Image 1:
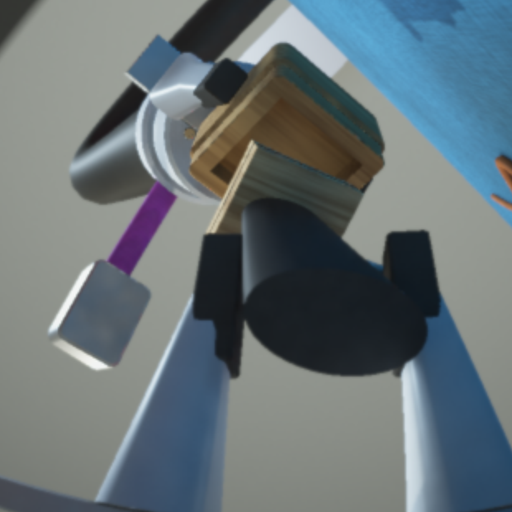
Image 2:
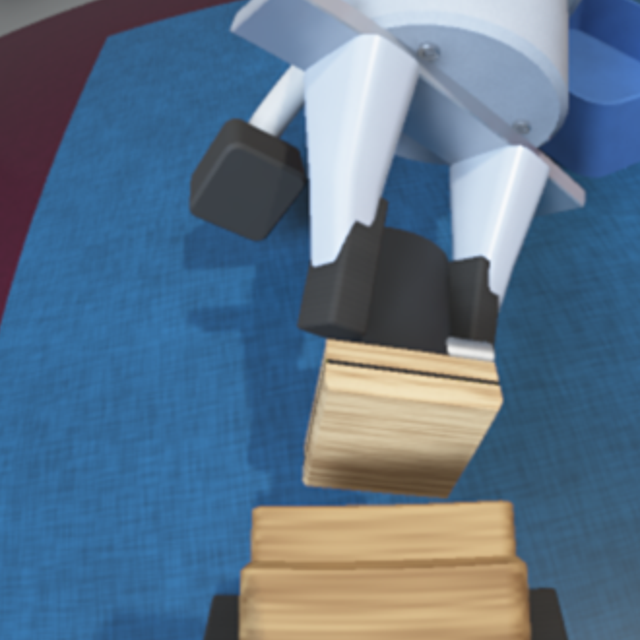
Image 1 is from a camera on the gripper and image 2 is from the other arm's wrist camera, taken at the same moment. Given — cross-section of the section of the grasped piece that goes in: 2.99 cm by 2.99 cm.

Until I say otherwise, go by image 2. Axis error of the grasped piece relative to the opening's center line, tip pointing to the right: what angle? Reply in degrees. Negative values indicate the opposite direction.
1
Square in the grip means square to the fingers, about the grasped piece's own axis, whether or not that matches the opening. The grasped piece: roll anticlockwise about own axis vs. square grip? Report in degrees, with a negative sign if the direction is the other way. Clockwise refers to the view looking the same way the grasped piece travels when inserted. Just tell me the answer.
-28
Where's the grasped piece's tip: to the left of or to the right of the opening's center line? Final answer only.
right
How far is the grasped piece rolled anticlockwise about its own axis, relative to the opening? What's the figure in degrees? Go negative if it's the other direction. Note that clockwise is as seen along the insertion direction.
14
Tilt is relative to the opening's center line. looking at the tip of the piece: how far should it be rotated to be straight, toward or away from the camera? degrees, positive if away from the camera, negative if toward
+20°
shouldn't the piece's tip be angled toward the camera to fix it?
no
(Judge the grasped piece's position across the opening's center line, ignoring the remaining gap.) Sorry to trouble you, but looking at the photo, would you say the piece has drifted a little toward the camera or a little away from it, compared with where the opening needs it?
toward
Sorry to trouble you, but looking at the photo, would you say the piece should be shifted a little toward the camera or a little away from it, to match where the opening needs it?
away
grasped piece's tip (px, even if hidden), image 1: x=277, y=212
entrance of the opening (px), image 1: x=286, y=169
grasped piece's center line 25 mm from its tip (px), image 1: x=298, y=249
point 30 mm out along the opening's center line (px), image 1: x=282, y=235
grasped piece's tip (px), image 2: x=395, y=451
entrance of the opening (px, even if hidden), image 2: x=382, y=524
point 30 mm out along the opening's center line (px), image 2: x=379, y=373
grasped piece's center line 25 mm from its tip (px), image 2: x=389, y=352
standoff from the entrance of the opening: 12.3 mm
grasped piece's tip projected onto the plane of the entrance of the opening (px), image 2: x=397, y=519
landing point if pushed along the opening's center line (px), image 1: x=279, y=187
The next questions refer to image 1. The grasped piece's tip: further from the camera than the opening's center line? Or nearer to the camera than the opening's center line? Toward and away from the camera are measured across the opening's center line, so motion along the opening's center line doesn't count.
further
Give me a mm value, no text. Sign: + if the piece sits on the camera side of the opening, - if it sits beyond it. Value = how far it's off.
-6.2
